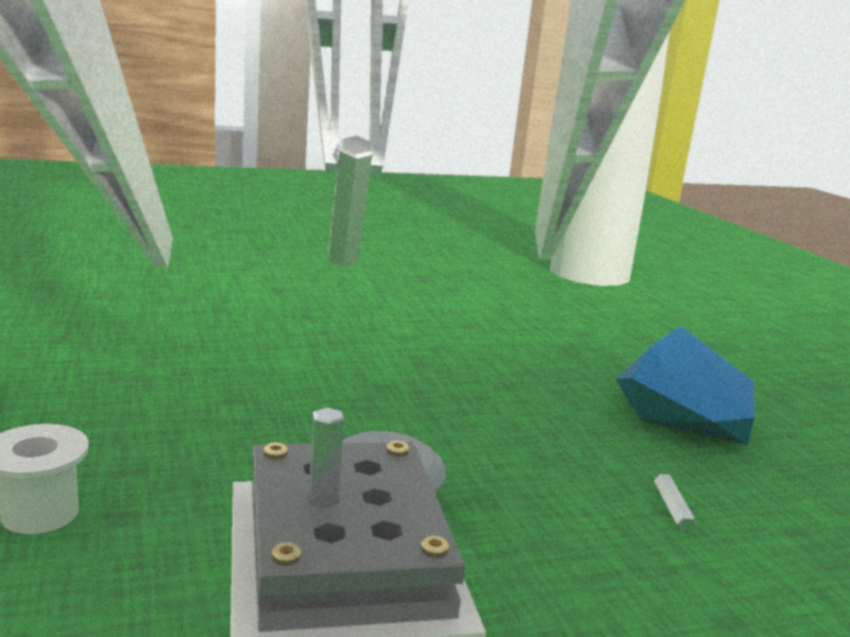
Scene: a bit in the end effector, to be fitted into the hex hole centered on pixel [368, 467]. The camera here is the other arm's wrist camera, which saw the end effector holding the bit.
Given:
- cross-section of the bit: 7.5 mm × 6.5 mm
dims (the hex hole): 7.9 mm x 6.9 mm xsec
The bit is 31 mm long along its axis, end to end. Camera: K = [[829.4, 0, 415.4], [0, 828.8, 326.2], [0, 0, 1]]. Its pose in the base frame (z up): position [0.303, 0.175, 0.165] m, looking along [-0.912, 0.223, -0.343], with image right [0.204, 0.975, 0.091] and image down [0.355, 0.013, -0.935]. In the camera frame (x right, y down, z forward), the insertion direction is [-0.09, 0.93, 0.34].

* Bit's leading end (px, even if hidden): (342, 257)
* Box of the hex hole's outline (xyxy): [353, 460, 382, 475]
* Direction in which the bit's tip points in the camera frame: [-0.15, 0.66, 0.74]
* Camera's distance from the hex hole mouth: 21.2 cm
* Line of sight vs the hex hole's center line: 60.0°
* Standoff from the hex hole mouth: 55.0 mm
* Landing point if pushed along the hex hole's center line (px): (329, 471)
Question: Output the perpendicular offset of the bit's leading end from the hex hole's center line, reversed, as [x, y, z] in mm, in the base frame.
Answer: [-1.2, 9.9, 0.0]
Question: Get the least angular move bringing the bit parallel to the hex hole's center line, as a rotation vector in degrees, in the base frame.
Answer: [-1, -28, 0]
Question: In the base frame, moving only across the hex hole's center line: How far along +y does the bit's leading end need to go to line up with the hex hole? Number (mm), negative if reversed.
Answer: 9.9
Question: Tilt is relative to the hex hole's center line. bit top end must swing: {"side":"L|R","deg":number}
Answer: {"side":"L","deg":3.2}
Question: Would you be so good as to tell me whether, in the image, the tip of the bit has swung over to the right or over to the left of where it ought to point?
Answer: It has swung 3.2° over to the left.
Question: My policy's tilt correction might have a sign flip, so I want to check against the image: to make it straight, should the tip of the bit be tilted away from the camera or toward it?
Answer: The tip should be tilted toward the camera.
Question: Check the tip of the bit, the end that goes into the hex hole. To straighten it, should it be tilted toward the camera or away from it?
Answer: Toward the camera
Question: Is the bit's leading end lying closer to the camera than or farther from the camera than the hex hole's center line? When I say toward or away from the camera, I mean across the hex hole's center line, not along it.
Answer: Closer
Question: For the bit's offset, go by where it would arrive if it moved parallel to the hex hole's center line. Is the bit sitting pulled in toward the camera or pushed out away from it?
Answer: Pulled in toward the camera, 2.8 mm.
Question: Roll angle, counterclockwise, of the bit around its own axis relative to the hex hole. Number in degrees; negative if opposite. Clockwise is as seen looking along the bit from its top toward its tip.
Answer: -6.2
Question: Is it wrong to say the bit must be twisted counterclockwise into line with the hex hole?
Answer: No
